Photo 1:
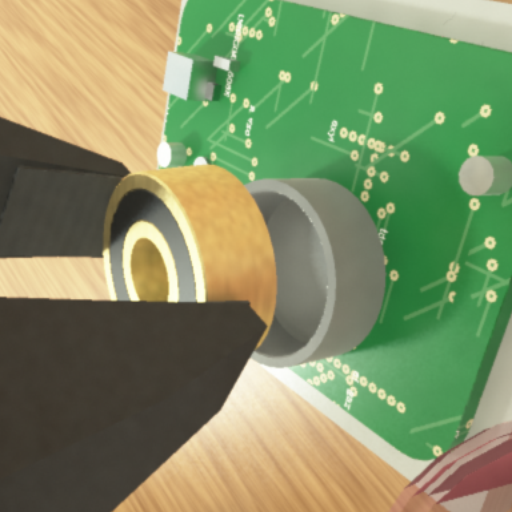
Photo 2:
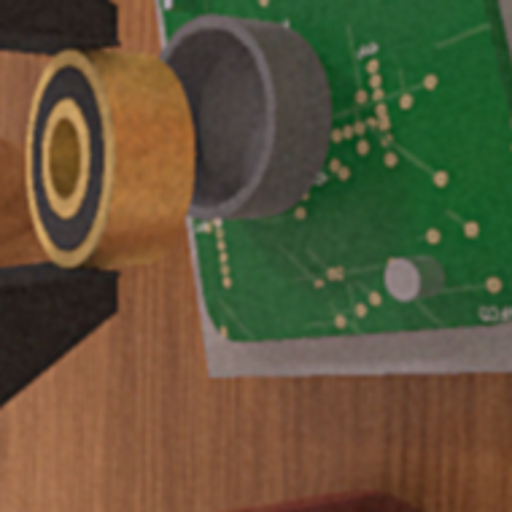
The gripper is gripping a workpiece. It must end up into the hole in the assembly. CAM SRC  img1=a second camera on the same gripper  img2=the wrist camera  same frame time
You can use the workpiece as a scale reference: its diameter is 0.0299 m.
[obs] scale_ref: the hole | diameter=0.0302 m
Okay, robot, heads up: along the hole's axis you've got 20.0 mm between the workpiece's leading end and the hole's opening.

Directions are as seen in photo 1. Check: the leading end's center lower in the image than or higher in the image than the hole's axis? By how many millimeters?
Higher, 2.9 mm
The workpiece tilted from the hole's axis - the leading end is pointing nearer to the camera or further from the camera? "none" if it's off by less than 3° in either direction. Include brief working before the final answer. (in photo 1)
If it were straight, the workpiece would be seen about 53° from end-on
It's seen about 58° from end-on
Its rear end leans 58 - 53 = 5° further from the camera, so its leading end points nearer to the camera
Answer: Nearer
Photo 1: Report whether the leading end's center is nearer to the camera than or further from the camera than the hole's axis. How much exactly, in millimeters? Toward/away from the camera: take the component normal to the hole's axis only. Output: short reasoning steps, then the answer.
Photo 1: leading end at (215, 262), hole at (266, 274)
Photo 2: leading end at (138, 159), hole at (203, 118)
Let g be the gap along the axis, d the offset away from photo 1's camera, and s the offset downward in photo 1
s ≈ -2.9 mm
In photo 1 it looks 7.5 mm out along the axis: 0.76 g + 0.65 d + 0.01 s = 7.5
In photo 2 it looks 6.2 mm across the axis (down is positive): -0.71 d + 0.71 s = 6.2
Solving: g = 19.9 mm, d = -11.6 mm
Answer: Nearer, 11.6 mm
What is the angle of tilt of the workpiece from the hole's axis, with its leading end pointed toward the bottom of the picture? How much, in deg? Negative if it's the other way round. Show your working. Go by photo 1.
Leading end at (215, 262)
10 mm back along its center line: (158, 274)
If it were straight, that would be at (160, 268)
The difference has a component of 5.2 px toward the bottom of the picture
At about 6.92 px/mm, that's 5.2 / 6.92 = 0.8 mm
Its rear end leans asin(0.8 / 10) = 5° that way, so its leading end points toward the top of the picture
Answer: -5
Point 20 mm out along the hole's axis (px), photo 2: (102, 114)
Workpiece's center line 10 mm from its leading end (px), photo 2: (74, 158)
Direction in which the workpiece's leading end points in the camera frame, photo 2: [0.87, 0.01, 0.50]
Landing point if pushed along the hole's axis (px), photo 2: (242, 159)
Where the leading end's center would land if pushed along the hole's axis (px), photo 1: (309, 252)
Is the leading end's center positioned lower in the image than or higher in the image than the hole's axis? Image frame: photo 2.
Lower
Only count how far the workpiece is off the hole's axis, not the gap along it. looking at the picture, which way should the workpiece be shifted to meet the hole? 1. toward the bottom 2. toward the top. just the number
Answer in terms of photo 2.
2
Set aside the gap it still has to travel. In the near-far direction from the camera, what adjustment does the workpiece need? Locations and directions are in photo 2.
Move it farther from the camera.
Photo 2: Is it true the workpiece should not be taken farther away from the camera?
No
